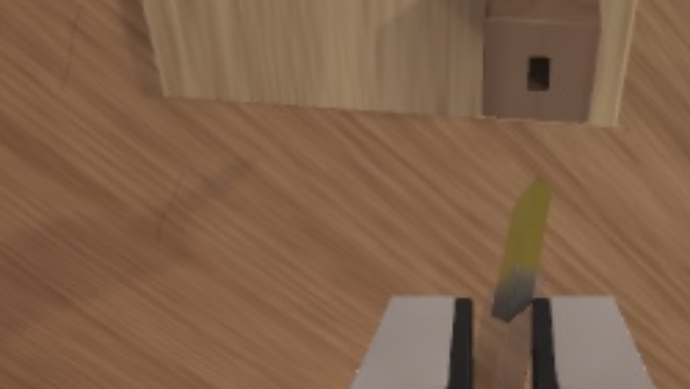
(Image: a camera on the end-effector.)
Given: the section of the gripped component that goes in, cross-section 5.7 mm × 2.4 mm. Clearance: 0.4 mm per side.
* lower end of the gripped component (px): [534, 186]
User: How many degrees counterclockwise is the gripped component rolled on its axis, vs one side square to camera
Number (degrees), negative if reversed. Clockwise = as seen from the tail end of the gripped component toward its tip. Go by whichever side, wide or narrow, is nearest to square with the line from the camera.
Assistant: -21
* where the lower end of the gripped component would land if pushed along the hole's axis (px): [539, 65]
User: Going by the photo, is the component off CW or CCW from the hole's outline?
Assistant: It's off 24° CW.
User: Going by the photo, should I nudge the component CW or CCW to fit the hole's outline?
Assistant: Nudge it 24° CCW.
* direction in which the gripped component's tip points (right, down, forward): [0.16, -0.71, 0.69]
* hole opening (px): [538, 74]
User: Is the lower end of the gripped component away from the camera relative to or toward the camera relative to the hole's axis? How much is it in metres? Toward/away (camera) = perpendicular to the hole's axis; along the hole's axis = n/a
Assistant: 0.0015 m toward
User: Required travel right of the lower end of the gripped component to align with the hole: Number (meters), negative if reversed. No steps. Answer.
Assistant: 0.0000
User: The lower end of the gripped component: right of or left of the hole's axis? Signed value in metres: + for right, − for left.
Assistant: 0.0000
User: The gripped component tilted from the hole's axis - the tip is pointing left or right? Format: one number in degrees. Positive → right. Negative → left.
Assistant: 6
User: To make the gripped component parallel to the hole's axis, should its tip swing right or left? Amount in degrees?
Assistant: 6° left
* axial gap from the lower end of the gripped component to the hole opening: 0.0223 m
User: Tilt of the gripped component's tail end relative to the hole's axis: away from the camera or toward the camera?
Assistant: away
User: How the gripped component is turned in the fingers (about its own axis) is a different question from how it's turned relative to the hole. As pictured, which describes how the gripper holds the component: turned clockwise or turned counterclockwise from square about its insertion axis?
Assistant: It's held turned clockwise from square.
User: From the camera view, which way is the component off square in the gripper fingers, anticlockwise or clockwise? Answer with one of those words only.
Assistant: clockwise
